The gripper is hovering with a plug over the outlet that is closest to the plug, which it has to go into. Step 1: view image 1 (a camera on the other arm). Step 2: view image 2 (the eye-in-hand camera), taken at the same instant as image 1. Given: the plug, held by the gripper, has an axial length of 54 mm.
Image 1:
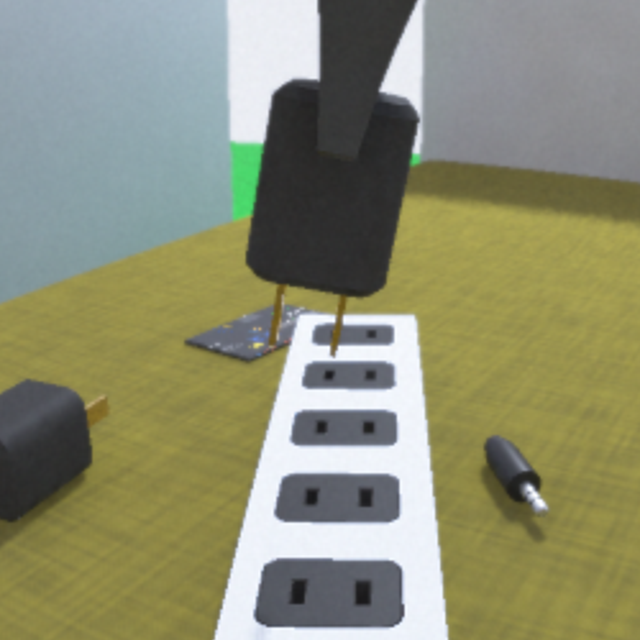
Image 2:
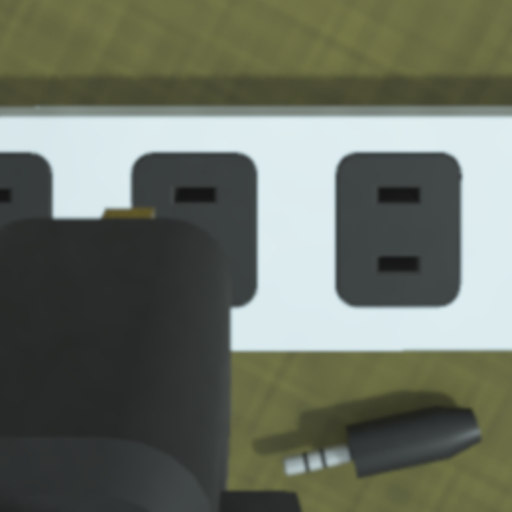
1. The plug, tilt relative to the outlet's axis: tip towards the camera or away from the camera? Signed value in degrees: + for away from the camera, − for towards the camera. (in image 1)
1
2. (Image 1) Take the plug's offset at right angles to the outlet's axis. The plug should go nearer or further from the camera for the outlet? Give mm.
Further, 5 mm.
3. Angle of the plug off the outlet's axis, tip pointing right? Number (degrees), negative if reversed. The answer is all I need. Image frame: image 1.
-11
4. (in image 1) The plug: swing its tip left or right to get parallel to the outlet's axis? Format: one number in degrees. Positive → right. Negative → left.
11
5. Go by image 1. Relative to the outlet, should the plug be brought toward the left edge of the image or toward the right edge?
It should be brought toward the right edge.
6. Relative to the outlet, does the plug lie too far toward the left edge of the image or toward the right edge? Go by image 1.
It lies too far toward the left edge.
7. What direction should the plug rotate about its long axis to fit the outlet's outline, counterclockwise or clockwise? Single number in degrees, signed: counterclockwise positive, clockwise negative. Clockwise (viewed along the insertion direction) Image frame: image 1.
0
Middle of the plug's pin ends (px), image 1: (303, 347)
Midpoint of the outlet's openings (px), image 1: (338, 496)
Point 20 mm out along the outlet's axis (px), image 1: (336, 419)
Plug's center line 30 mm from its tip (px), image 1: (327, 208)
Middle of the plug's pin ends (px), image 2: (132, 257)
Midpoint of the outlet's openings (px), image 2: (194, 230)
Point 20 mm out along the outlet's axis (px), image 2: (185, 263)
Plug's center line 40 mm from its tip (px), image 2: (55, 487)
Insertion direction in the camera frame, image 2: [-0.01, -0.04, 1.00]
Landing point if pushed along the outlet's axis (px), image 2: (164, 194)
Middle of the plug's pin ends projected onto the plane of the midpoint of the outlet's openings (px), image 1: (308, 508)
